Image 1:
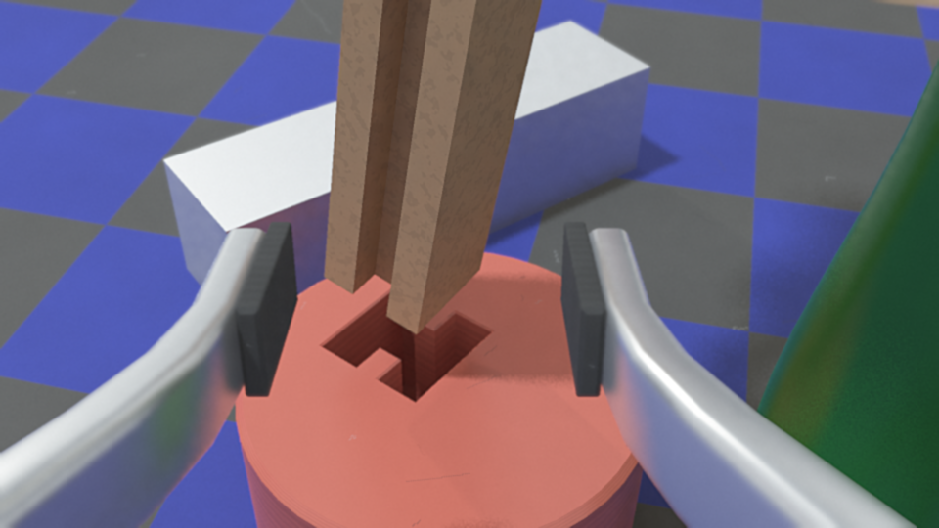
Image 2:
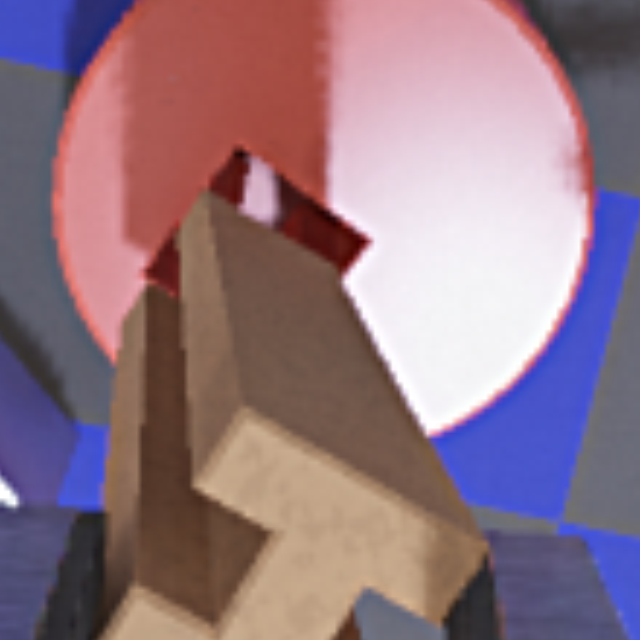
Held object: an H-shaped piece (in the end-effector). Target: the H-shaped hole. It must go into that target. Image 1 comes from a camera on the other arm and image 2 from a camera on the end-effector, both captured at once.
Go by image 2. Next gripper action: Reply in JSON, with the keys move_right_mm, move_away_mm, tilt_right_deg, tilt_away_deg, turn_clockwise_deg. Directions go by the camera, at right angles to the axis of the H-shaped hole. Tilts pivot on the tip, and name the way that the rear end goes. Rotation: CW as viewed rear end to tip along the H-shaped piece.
{"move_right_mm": 2.7, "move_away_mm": -1.1, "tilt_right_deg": -5, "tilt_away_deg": 9, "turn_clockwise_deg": 4}

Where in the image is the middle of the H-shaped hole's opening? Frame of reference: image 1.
(407, 338)

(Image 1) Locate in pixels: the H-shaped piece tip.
(403, 275)

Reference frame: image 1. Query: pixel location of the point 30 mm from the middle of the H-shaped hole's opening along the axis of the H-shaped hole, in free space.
(402, 206)

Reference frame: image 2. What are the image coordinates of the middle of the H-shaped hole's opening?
(256, 257)

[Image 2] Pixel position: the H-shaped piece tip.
(229, 293)

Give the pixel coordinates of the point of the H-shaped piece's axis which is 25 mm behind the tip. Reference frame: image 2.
(238, 338)

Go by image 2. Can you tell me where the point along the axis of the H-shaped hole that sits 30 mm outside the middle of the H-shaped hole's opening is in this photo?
(243, 339)

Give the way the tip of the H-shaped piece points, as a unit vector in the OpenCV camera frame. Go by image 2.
[-0.14, 0.00, 0.99]

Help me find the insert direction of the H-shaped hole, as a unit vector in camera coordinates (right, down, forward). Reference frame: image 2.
[-0.03, -0.14, 0.99]

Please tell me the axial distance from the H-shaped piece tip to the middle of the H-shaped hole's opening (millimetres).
12.6

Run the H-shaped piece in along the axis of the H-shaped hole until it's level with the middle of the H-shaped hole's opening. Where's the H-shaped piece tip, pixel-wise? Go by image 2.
(235, 261)

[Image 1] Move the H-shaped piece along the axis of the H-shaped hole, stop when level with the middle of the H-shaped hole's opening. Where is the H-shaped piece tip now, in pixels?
(405, 327)
